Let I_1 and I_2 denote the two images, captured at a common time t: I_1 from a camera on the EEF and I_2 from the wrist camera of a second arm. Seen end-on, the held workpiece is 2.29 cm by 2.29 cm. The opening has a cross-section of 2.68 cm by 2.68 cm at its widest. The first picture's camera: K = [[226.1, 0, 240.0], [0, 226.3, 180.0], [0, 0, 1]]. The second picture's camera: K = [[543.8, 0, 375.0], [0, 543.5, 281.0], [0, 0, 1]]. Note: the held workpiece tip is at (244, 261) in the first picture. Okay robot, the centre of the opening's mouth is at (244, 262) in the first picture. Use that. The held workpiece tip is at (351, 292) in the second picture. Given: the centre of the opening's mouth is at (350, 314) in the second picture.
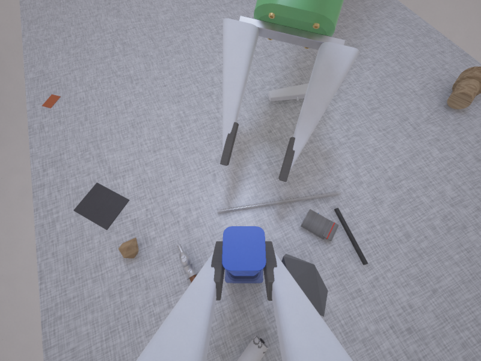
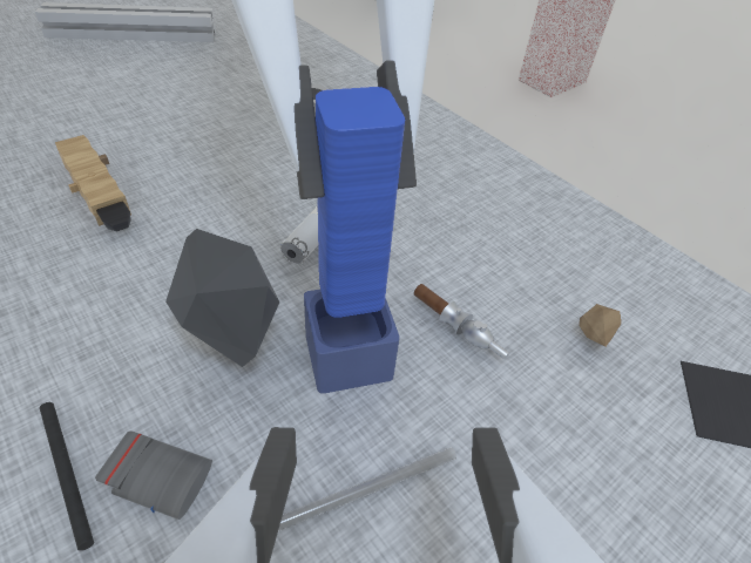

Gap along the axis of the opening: 0.0134 m
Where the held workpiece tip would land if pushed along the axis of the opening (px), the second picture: (350, 314)
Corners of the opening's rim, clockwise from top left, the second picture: (312, 295), (373, 286), (390, 335), (324, 346)
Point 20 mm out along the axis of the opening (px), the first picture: (244, 260)
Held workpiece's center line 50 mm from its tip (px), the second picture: (355, 188)
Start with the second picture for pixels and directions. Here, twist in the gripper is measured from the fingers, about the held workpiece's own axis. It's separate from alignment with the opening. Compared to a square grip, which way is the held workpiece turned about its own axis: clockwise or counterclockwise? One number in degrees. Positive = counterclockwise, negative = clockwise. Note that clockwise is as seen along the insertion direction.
0
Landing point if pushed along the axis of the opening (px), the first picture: (244, 262)
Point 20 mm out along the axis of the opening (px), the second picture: (351, 281)
